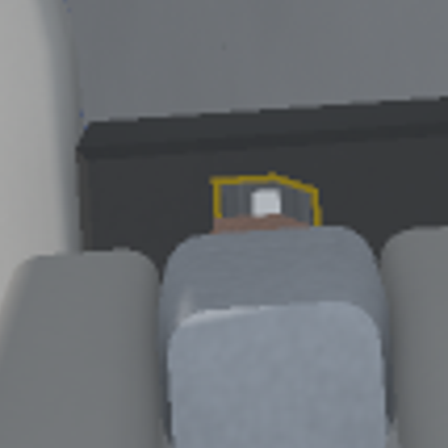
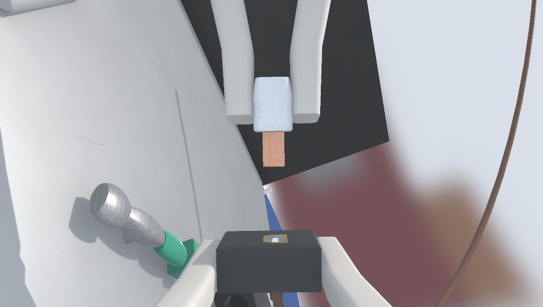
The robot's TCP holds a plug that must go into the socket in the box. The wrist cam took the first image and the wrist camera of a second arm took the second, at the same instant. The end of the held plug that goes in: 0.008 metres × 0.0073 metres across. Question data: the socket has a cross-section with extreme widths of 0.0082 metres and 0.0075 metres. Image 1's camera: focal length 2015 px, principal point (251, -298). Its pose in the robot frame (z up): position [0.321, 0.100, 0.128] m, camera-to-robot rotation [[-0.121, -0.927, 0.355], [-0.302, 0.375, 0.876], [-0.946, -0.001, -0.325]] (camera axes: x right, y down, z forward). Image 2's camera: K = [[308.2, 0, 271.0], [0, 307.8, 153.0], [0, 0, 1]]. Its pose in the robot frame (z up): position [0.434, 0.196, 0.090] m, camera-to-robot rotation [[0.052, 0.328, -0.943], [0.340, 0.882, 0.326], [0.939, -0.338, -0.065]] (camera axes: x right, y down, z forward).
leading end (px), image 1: (270, 272)
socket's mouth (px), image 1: (268, 232)
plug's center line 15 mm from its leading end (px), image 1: (273, 326)
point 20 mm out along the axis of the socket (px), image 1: (271, 287)
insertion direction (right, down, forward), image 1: [0.00, 0.07, 1.00]
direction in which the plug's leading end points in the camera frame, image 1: [0.00, 0.07, 1.00]
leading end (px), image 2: (273, 165)
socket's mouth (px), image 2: (275, 238)
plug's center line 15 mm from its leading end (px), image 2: (273, 122)
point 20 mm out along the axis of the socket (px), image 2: (274, 183)
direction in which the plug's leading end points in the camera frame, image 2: [0.02, 1.00, 0.04]
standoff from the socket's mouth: 26.5 mm
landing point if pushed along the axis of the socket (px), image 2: (275, 240)
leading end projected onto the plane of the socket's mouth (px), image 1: (266, 202)
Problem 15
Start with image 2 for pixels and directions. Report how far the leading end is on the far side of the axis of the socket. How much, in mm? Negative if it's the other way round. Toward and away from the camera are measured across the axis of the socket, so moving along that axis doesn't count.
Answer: -2.4
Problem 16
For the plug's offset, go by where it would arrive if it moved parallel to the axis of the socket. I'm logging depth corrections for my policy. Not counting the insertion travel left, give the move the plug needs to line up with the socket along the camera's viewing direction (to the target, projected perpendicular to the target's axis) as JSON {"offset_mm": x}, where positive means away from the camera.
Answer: {"offset_mm": 2.4}
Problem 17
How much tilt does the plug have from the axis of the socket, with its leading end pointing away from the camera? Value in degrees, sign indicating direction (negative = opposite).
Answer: 0.0
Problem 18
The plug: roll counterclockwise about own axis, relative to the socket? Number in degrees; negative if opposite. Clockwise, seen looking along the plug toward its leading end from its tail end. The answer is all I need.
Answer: 0.0
